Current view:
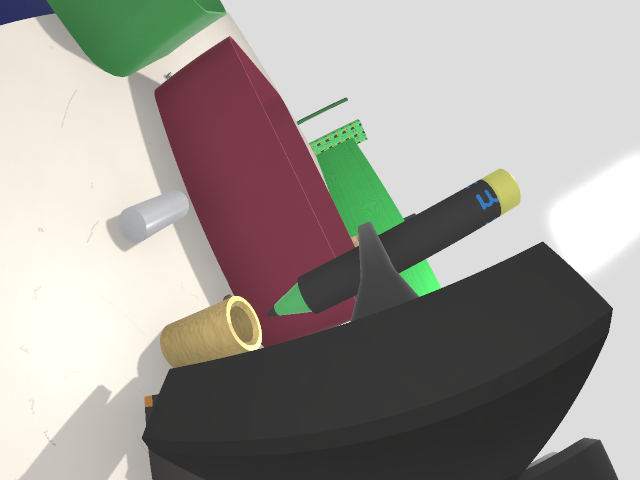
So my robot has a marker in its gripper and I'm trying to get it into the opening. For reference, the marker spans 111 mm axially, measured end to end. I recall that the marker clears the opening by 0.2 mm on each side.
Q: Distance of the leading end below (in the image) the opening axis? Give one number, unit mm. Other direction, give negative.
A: 0.1
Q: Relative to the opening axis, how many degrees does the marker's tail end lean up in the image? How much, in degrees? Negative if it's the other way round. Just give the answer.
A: 3
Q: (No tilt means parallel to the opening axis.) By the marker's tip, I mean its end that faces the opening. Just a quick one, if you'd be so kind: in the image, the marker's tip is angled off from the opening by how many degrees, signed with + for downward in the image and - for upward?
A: +3°
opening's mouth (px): (245, 322)
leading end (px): (267, 314)
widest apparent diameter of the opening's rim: 39 px
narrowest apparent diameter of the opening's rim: 20 px
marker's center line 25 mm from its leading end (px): (320, 289)
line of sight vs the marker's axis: 64 degrees
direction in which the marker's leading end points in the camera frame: [-0.87, 0.47, 0.18]
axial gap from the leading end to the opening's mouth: 11.8 mm
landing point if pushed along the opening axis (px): (245, 323)
